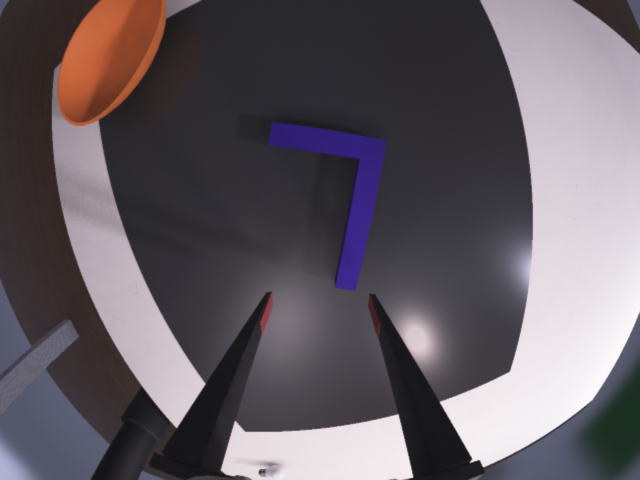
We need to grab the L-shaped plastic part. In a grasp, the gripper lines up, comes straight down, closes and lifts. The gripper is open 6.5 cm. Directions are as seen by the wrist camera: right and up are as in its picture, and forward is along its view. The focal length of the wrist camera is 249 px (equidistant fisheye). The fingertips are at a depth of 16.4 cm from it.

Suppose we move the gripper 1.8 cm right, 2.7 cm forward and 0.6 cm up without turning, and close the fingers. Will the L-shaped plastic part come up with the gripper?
Yes.

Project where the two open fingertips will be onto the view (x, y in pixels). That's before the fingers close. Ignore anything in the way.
(302, 282) and (384, 283)

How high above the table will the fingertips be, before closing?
0.3 cm

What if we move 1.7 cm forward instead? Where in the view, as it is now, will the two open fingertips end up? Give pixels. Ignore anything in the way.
(277, 292) and (364, 294)

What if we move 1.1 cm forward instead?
(275, 294) and (365, 296)
